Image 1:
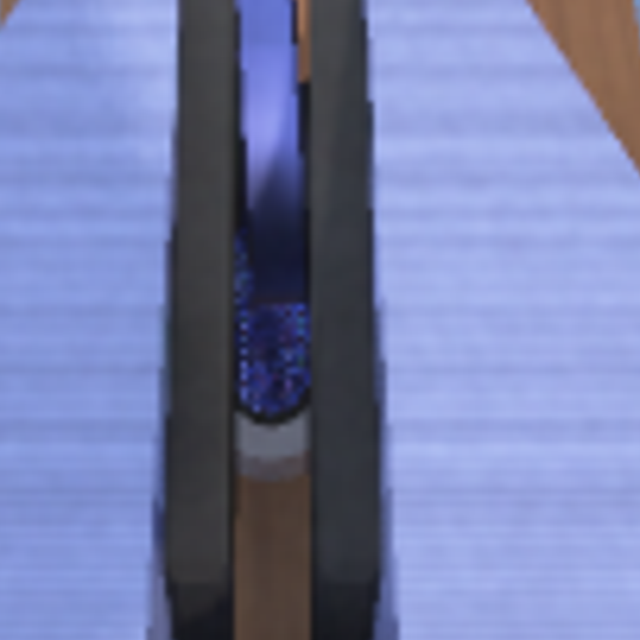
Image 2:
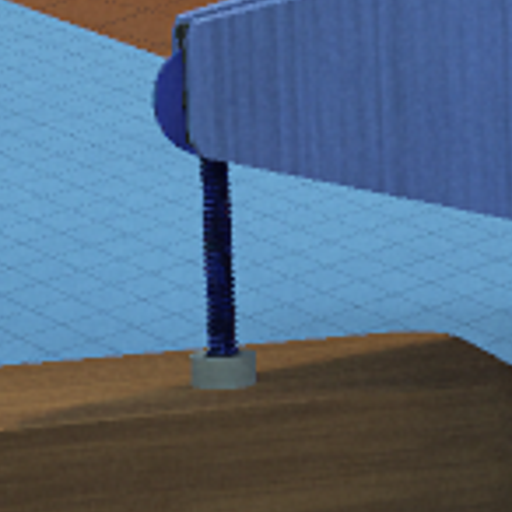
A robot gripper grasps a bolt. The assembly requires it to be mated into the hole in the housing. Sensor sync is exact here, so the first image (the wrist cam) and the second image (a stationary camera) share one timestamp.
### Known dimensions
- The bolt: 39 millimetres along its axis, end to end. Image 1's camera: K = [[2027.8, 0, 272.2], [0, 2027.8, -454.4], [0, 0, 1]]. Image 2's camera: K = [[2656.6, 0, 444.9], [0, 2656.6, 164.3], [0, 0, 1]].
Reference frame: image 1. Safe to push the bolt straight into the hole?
Yes. It's lined up and straight, so slide it straight in.

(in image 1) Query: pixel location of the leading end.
(271, 378)

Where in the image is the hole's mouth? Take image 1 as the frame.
(271, 380)

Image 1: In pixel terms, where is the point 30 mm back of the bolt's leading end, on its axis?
(270, 142)

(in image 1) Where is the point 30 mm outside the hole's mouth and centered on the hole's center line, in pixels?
(270, 143)

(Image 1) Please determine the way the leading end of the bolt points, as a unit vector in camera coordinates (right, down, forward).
[0.00, 0.66, 0.76]

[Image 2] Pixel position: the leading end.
(222, 353)

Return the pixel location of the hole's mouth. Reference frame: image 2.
(223, 354)

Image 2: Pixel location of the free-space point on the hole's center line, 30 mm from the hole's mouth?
(212, 113)

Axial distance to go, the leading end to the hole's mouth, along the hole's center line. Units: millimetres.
0.2 mm

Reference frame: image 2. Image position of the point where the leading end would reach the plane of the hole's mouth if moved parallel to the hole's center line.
(222, 354)

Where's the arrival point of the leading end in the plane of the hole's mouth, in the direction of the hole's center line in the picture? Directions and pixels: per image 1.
(271, 379)
